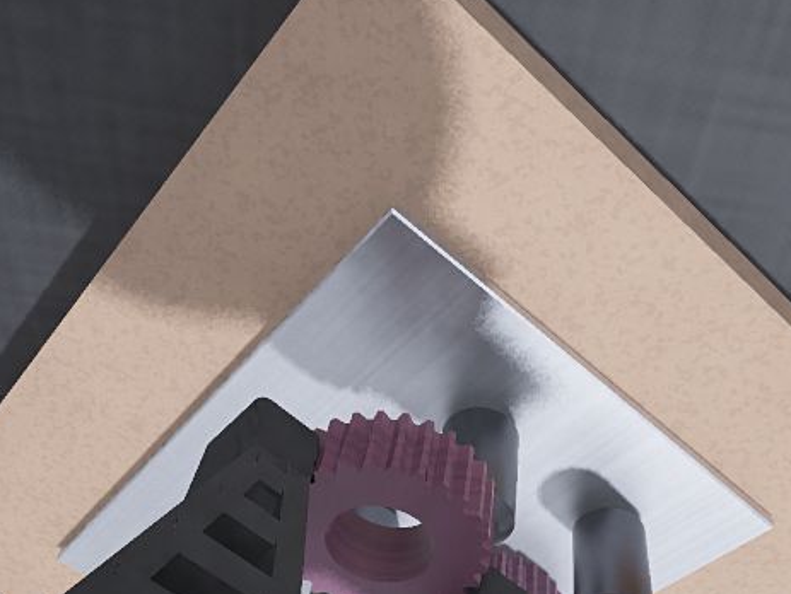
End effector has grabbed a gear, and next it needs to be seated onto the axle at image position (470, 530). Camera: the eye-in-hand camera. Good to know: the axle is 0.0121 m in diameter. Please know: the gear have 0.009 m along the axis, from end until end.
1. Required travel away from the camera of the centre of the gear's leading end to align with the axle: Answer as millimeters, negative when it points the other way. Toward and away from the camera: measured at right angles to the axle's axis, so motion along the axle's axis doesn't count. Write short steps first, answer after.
Leading end at (391, 491), axle at (470, 530)
Gap along the axis ≈ 3.6 mm
Pushed straight on, it lands at (395, 472)
Its miss has a component of 45.7 px towards the camera
Scale that way ≈ 5.21 px/mm
Offset = 45.7 / 5.21 = 8.8 mm
Final answer: +8.8
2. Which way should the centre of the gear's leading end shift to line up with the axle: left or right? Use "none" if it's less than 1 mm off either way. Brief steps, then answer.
Leading end at (391, 491), axle at (470, 530)
Gap along the axis ≈ 3.6 mm
Pushed straight on, it lands at (395, 472)
Its miss has a component of 82.8 px left
Scale that way ≈ 7.41 px/mm
Offset = 82.8 / 7.41 = 11.2 mm
Final answer: right
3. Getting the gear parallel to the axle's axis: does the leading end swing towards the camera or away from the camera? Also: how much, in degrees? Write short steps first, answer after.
Leading end at (391, 491)
10 mm back along its center line: (379, 550)
If it were straight, that would be at (379, 550)
The difference has a component of 0.0 px towards the camera
At about 5.57 px/mm, that's 0.0 / 5.57 = 0.0 mm
Its rear end leans asin(0.0 / 10) = 0° that way
Final answer: 0°
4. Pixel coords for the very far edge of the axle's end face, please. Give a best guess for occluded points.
(466, 549)
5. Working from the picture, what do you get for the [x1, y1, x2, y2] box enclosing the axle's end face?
[441, 509, 499, 550]
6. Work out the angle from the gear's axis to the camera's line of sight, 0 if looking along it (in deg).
46
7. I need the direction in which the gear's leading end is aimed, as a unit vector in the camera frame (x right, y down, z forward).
[0.10, -0.59, 0.80]
